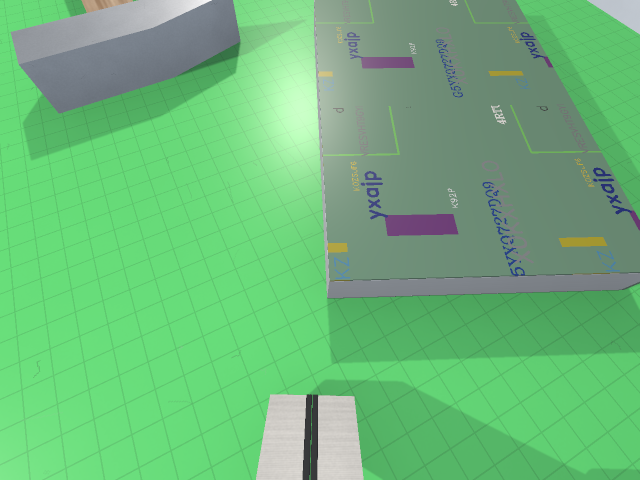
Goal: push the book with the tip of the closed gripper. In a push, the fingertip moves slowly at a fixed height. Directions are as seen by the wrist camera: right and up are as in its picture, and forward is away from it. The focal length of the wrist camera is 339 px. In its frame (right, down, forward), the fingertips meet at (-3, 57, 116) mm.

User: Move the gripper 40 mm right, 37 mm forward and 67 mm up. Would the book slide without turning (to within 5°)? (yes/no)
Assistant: yes

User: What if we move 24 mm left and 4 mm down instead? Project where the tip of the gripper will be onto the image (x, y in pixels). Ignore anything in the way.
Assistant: (240, 419)

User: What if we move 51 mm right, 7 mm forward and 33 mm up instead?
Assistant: (454, 307)
